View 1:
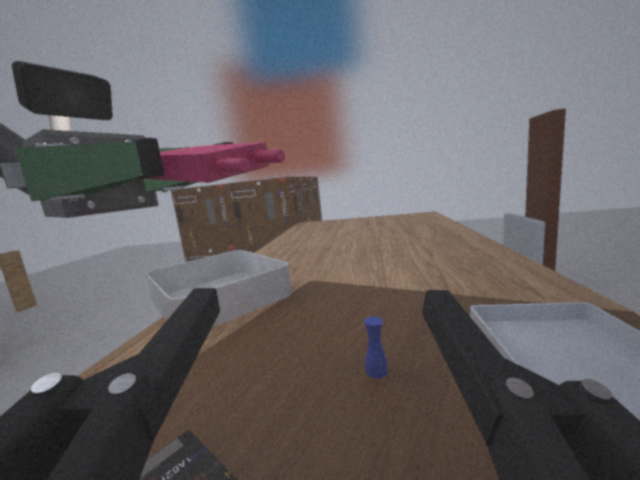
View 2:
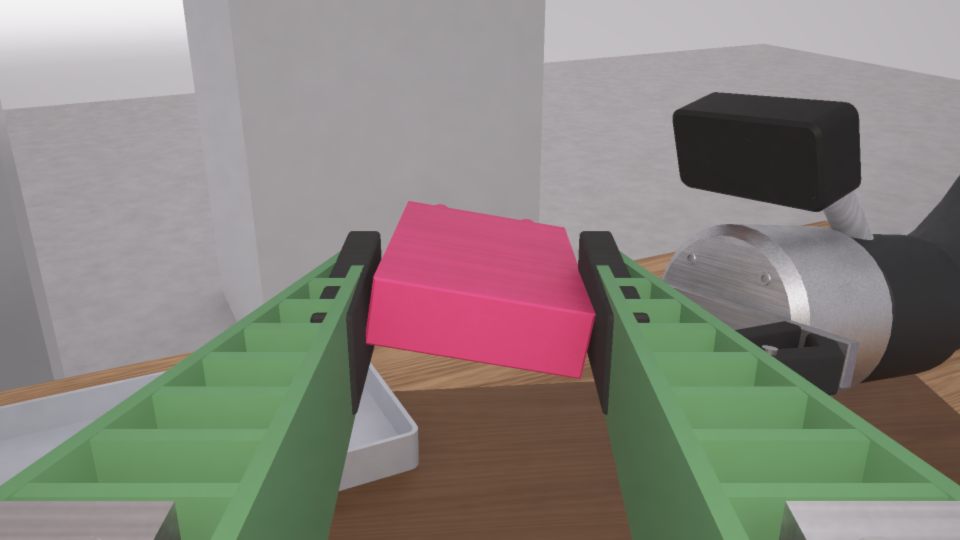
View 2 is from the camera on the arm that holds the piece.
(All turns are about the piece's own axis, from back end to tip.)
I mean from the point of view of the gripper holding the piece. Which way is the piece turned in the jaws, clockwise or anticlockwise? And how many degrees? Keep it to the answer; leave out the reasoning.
10° clockwise

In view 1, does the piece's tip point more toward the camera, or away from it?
Toward

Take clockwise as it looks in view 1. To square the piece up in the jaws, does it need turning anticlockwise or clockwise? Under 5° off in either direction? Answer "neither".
Clockwise

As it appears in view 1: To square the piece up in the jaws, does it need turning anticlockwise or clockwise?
Clockwise
